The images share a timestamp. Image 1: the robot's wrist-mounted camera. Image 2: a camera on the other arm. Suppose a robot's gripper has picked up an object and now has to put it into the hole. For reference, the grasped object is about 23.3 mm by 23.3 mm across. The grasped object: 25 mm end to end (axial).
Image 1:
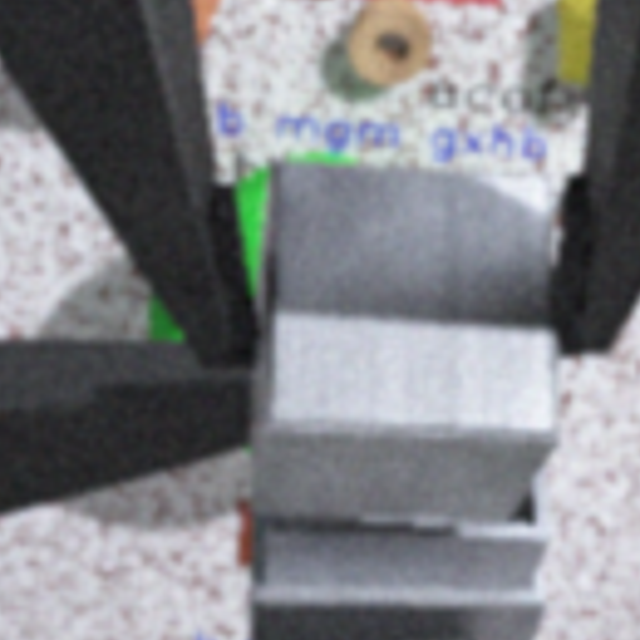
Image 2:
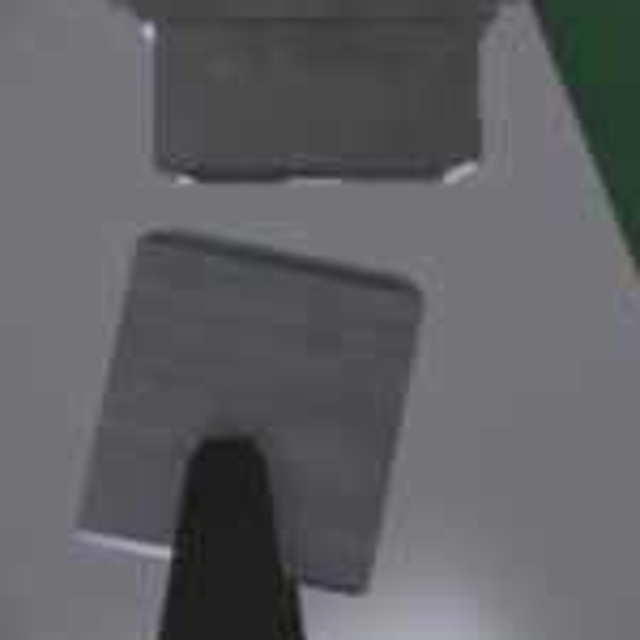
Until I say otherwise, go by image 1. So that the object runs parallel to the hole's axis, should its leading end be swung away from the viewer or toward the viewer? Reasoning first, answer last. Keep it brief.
If it were straight, the object would be seen about 32° from end-on
It's seen about 21° from end-on
Its back end leans 32 - 21 = 11° toward the viewer, so its leading end points away from the viewer
Answer: toward

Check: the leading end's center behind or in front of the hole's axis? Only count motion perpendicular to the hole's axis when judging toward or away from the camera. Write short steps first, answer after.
Image 1: leading end at (379, 398), hole at (407, 413)
Image 2: leading end at (286, 255), hole at (318, 175)
Let g be the gap along the axis, d the offset away from image 1's camera, and s the offset to the right in image 1
s ≈ -2.9 mm
In image 1 it looks 0.9 mm out along the axis: 0.53 g + 0.85 d + 0.01 s = 0.9
In image 2 it looks 6.9 mm out along the axis: 1.0 g + 0.01 d + 0.06 s = 6.9
Solving: g = 7.1 mm, d = -3.3 mm
Answer: in front
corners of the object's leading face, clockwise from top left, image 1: (264, 285), (492, 297), (496, 515), (259, 506)
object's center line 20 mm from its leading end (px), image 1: (406, 316)
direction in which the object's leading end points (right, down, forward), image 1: [-0.14, 0.31, 0.94]
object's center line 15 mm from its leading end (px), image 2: (251, 426)
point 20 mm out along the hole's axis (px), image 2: (320, 401)
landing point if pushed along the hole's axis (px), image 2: (285, 173)
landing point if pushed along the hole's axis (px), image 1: (373, 437)
